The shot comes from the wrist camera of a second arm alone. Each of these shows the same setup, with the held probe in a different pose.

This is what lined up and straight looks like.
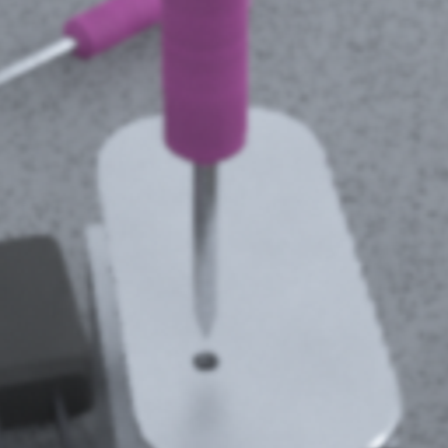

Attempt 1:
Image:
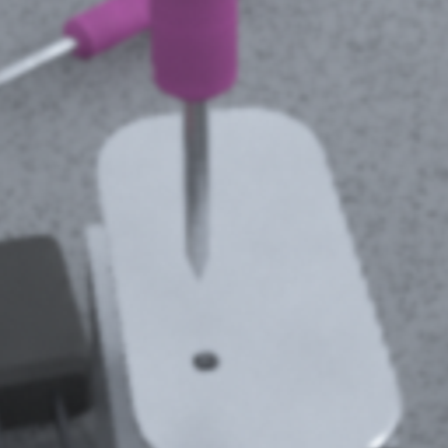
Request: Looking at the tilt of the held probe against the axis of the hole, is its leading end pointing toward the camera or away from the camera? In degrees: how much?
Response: 1° away
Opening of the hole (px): [205, 361]
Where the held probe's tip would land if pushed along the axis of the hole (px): [199, 352]
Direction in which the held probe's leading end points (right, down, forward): [0.04, 0.79, 0.61]

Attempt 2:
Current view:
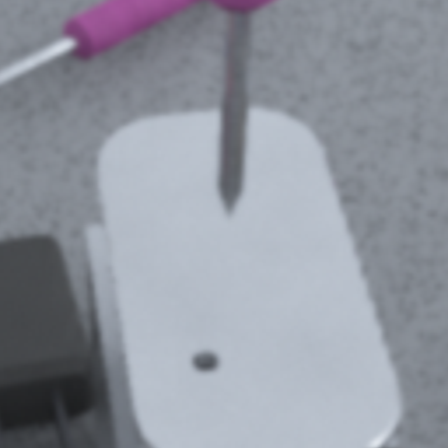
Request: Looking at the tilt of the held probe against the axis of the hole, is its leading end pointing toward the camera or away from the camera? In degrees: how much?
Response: 2° toward
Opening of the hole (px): [205, 361]
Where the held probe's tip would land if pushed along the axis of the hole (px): [228, 375]
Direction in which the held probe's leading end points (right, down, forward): [-0.01, 0.82, 0.57]

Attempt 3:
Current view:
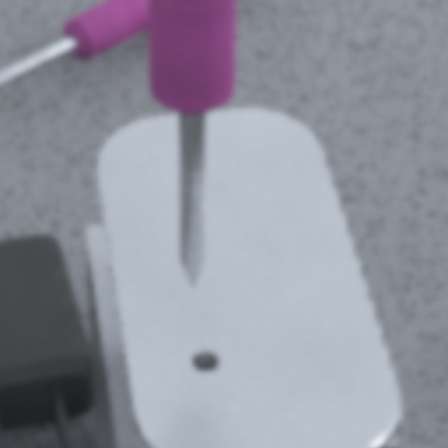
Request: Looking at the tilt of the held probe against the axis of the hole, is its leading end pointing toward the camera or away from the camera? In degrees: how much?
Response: 3° away
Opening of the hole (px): [205, 361]
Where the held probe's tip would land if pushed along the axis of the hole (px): [193, 345]
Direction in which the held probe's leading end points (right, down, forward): [0.02, 0.77, 0.63]

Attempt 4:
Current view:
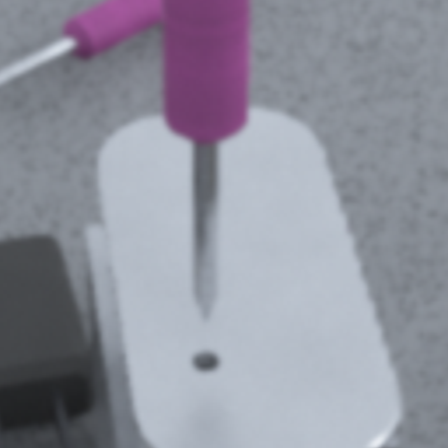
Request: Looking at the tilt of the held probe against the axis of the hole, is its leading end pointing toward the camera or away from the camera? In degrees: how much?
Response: 0°
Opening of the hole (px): [205, 361]
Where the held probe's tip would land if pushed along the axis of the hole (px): [205, 361]
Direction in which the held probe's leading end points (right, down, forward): [0.02, 0.81, 0.59]

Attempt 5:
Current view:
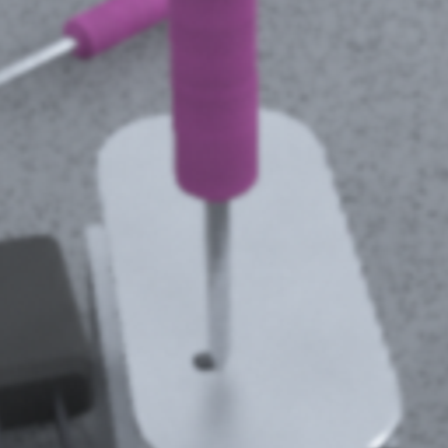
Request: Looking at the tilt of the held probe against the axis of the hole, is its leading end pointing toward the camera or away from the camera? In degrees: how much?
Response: 0°
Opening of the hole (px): [205, 361]
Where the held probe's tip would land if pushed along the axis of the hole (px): [220, 373]
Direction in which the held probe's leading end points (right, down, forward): [0.04, 0.81, 0.59]

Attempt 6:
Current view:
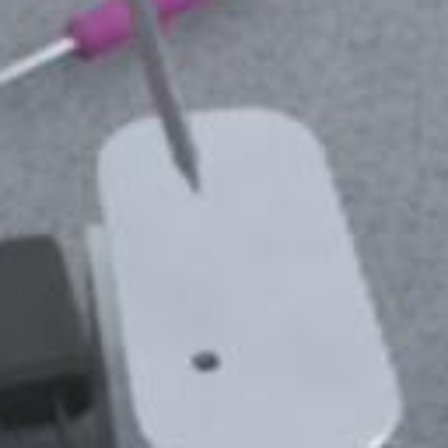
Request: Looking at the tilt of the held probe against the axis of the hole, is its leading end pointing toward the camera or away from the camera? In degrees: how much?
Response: 9° toward
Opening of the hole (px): [205, 361]
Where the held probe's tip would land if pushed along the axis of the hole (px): [198, 348]
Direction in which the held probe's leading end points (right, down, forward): [0.28, 0.85, 0.44]

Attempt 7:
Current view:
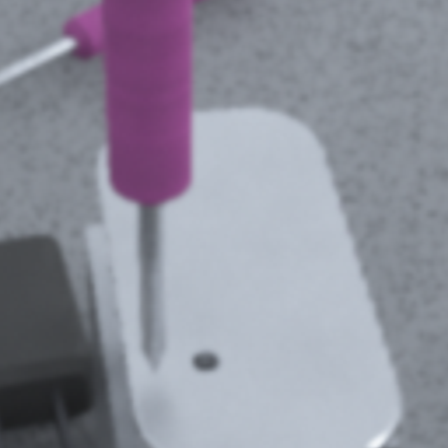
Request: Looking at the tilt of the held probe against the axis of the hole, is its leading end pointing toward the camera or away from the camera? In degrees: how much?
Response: 1° away
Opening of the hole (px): [205, 361]
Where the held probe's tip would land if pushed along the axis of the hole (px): [154, 378]
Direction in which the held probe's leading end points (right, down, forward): [0.02, 0.79, 0.61]
